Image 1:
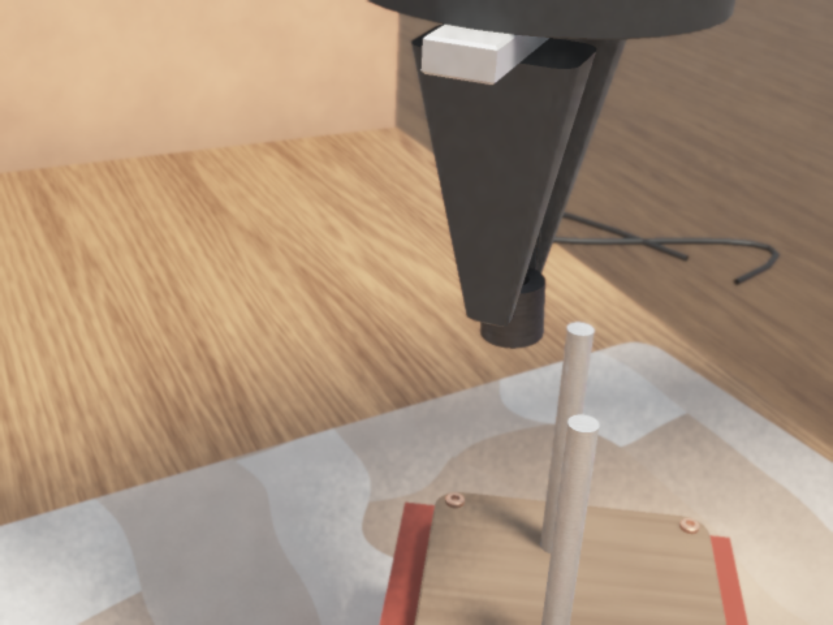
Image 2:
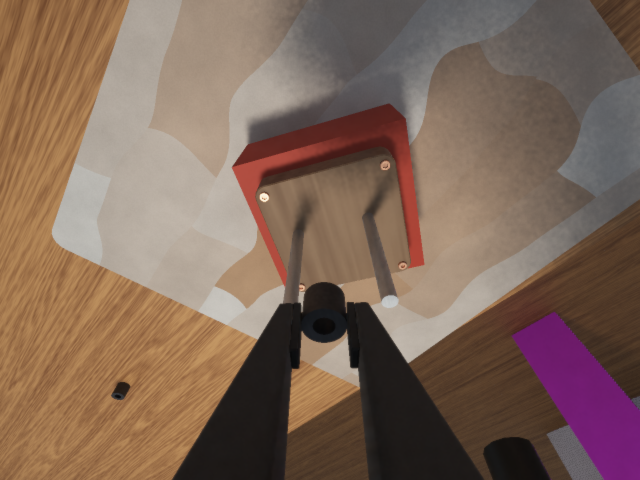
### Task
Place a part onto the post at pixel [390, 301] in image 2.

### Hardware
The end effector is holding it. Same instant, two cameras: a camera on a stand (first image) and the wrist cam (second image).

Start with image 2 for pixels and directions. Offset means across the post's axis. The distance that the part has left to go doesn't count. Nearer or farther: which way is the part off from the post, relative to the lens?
Nearer
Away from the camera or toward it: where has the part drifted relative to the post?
Toward it
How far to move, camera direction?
14.0 mm away from the camera.
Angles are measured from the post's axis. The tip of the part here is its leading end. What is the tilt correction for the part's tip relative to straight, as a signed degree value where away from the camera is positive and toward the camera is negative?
-3°
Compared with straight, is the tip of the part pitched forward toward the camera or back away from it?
The tip is pitched back away from the camera.
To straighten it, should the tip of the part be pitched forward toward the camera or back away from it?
The tip should be pitched forward toward the camera.
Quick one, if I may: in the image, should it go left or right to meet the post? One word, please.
right
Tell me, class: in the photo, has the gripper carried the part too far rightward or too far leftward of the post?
It has carried it too far leftward.
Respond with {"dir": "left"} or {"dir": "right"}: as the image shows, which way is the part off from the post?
{"dir": "left"}
